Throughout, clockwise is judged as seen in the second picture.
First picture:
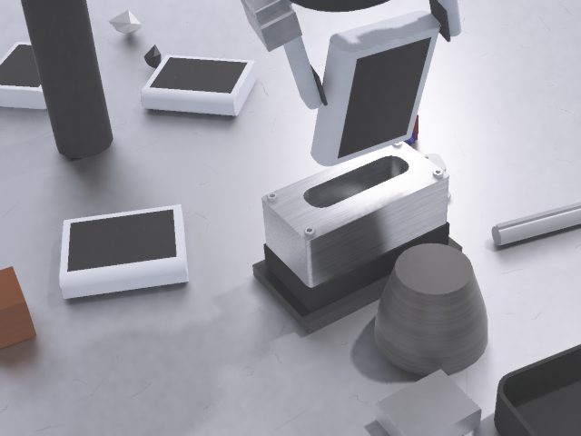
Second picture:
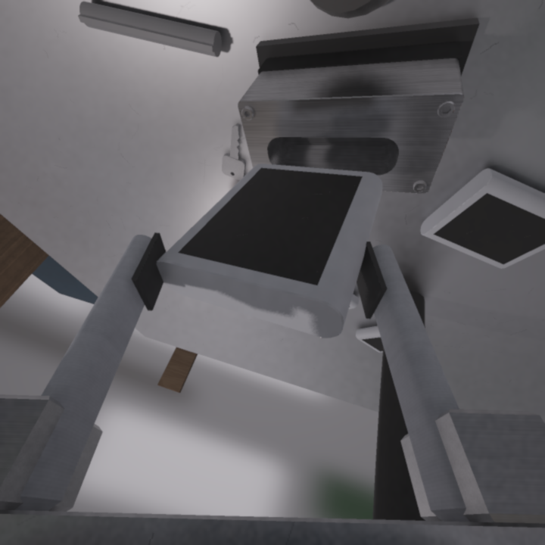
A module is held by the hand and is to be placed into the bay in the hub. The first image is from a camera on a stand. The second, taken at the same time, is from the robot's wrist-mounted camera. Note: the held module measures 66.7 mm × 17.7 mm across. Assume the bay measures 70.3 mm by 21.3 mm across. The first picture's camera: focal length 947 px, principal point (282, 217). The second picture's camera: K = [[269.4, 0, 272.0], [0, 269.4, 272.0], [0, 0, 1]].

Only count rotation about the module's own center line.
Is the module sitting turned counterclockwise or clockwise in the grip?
counterclockwise
